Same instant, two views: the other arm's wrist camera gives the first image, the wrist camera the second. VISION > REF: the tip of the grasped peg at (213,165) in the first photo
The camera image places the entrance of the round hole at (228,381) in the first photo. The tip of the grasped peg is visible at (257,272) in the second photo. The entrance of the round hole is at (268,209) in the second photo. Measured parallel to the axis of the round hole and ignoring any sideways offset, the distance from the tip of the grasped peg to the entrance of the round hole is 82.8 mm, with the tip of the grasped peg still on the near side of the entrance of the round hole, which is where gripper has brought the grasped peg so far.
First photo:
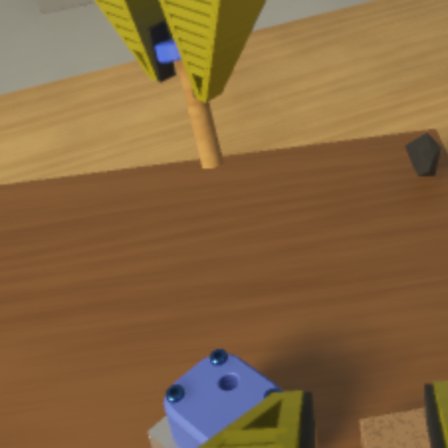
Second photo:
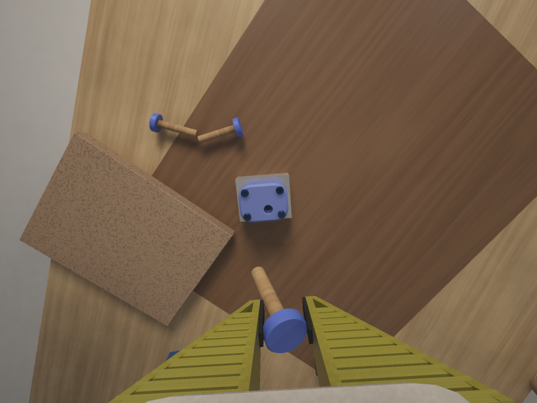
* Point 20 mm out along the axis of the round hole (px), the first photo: (219,337)
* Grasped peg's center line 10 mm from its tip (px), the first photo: (204,129)
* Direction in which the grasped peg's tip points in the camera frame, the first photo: [0.20, 0.96, 0.19]
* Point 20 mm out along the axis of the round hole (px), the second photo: (268,217)
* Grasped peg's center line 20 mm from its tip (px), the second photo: (272,304)
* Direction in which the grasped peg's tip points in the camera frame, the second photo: [-0.31, -0.33, 0.89]
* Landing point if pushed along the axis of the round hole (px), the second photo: (263,217)
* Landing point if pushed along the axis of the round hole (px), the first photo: (251,376)

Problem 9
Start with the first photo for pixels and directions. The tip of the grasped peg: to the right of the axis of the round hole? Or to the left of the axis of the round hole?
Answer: Right

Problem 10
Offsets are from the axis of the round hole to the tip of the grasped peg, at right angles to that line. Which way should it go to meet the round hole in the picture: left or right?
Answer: Left

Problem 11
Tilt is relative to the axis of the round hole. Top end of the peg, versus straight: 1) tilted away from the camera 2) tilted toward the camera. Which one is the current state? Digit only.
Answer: 1

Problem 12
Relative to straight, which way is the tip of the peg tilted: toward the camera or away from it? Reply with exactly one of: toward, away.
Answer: toward

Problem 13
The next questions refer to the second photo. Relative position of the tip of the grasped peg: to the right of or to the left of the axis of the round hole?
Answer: Left

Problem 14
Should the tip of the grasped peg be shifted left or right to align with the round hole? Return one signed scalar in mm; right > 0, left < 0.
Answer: +3.4
